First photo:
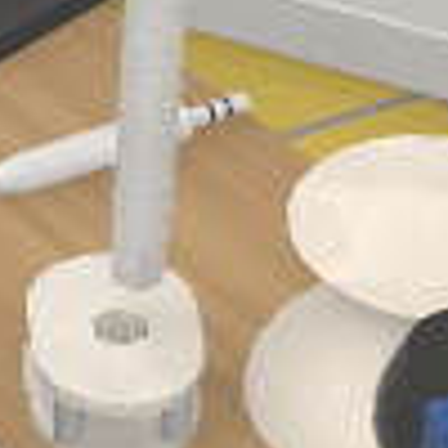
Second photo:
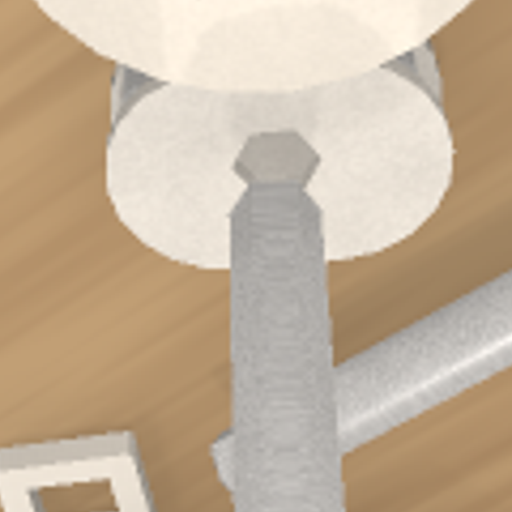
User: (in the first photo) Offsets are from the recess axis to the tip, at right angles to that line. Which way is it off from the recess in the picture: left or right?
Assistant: Right

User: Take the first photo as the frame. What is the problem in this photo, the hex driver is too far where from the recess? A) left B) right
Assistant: B
